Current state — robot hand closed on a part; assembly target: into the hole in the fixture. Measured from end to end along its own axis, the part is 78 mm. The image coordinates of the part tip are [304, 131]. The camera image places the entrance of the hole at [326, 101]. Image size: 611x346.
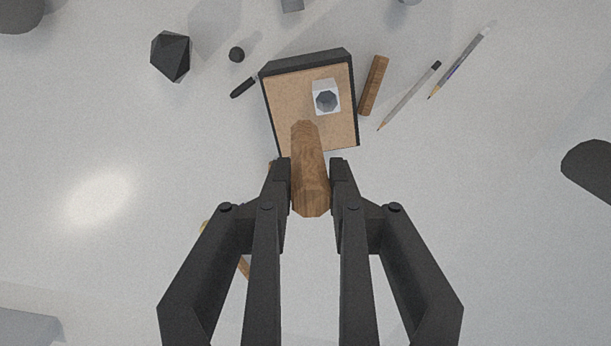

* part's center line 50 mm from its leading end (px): [308, 170]
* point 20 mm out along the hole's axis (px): [328, 108]
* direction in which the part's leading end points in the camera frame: [-0.06, -0.54, 0.84]
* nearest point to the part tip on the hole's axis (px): [331, 127]
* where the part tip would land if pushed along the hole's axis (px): [305, 105]
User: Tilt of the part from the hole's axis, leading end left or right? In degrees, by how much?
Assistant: left, 3°
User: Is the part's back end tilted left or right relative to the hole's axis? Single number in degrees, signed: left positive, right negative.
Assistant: -3
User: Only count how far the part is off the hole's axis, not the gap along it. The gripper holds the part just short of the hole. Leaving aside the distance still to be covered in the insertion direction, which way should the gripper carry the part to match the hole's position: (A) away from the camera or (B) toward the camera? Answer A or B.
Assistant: B
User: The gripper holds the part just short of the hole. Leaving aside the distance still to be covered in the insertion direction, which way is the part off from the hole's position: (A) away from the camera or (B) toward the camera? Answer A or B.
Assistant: A
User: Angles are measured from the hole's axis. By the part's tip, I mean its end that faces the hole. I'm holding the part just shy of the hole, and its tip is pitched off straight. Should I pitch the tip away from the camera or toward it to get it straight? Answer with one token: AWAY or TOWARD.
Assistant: AWAY
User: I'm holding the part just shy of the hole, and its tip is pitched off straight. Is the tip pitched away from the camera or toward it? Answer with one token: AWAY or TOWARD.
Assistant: TOWARD
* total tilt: 5°
